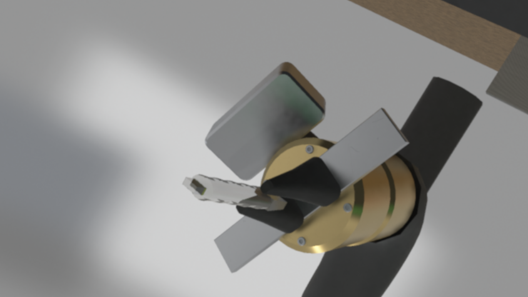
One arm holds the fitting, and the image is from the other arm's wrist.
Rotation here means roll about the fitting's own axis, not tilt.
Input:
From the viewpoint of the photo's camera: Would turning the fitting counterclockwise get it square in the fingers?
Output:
no
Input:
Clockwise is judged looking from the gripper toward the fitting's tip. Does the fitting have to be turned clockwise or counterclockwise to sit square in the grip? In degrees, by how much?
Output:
24° counterclockwise
